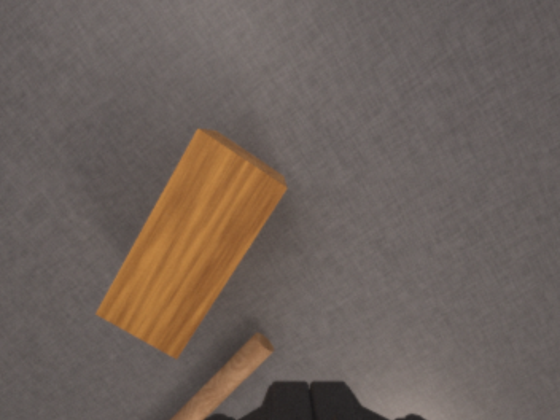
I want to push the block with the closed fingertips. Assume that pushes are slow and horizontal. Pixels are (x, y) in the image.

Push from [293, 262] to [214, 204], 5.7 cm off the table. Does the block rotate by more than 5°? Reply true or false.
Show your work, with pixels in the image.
In the image, it goes mostly left.
The center of mass is at [197, 239]. Projected to the push's height, it's at [191, 246].
The push's line passes above the center of mass.
Pushing left, above the center of mass, turns it counterclockwise.
Answer: true
